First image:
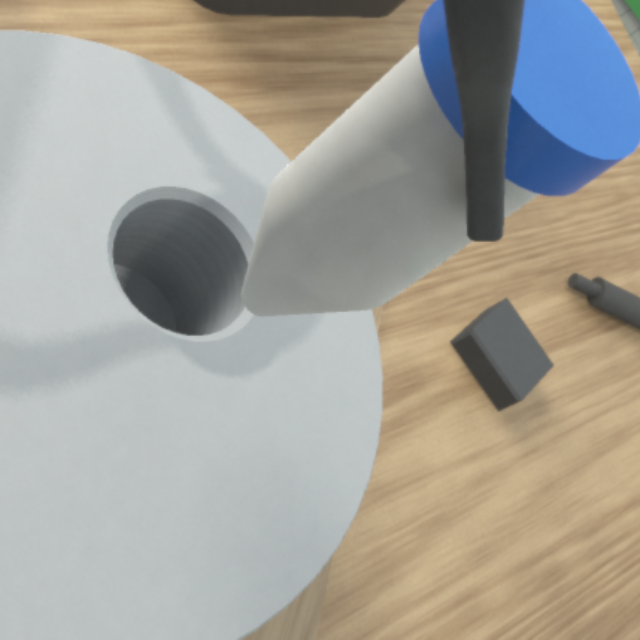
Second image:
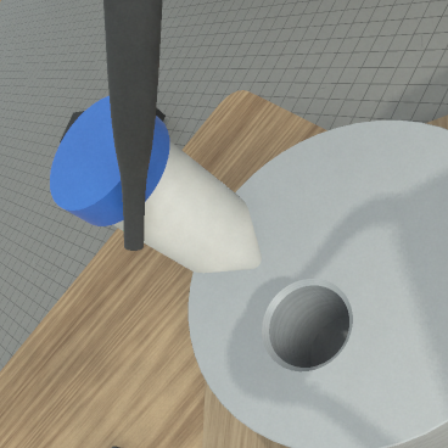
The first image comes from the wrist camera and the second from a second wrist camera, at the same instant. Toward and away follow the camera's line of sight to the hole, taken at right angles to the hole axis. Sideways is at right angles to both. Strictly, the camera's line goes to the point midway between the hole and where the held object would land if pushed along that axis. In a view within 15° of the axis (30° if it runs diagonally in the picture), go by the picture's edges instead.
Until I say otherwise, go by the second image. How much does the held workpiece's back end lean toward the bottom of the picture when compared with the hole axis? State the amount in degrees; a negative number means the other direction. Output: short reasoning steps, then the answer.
Tip at [252, 259]
50 mm back along its center line: [162, 197]
If it were straight, that would be at [162, 190]
The difference has a component of 5.9 px toward the bottom of the picture
At about 3.46 px/mm, that's 5.9 / 3.46 = 1.7 mm
Its back end leans asin(1.7 / 50) = 2° that way, so its tip points toward the top of the picture
Final answer: +2
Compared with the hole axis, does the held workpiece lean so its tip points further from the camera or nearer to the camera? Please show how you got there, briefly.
Tip at [252, 259]
50 mm back along its center line: [162, 197]
If it were straight, that would be at [162, 190]
The difference has a component of 4.8 px nearer to the camera
At about 2.13 px/mm, that's 4.8 / 2.13 = 2.3 mm
Its back end leans asin(2.3 / 50) = 3° that way, so its tip points further from the camera
Final answer: further
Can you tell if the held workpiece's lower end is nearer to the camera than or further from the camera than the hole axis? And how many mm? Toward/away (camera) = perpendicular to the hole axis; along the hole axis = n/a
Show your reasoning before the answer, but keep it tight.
The second image: tip at [252, 259], hole at [304, 323]
The first image: tip at [258, 299], hole at [189, 262]
Let g be the gap along the axis, d the offset away from the second image's camera, and s the offset downward in the second image
s ≈ -7.1 mm
In the second image it looks 26.1 mm out along the axis: 0.55 g + 0.84 d + 0.03 s = 26.1
In the first image it looks 4.7 mm out along the axis: 0.61 g - 0.26 d + 0.75 s = 4.7
Solving: g = 23.3 mm, d = 16.1 mm
Final answer: 16.1 mm further
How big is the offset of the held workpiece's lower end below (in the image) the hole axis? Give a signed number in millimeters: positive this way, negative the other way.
-7.1
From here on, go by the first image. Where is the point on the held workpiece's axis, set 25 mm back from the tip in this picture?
[337, 234]
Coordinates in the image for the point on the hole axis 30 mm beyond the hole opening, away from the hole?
[268, 196]
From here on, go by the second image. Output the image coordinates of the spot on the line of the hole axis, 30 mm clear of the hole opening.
[260, 291]
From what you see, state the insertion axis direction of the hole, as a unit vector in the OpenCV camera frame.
[0.66, 0.43, 0.62]
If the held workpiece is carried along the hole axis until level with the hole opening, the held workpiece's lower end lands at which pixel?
[285, 285]
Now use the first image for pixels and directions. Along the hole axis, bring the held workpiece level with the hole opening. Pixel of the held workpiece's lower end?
[195, 344]
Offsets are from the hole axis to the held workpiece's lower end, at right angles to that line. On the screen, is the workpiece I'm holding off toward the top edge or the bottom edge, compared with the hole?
bottom
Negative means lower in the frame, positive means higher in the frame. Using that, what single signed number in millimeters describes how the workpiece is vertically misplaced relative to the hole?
-13.6 mm
